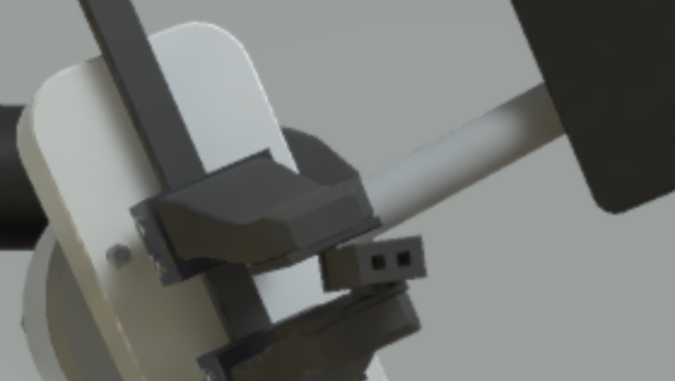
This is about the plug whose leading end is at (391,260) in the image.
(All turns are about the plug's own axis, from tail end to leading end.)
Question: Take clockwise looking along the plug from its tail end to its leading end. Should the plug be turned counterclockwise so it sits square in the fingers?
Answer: No
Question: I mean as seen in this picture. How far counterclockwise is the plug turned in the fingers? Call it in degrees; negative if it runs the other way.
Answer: -16
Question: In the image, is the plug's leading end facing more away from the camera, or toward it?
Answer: Toward
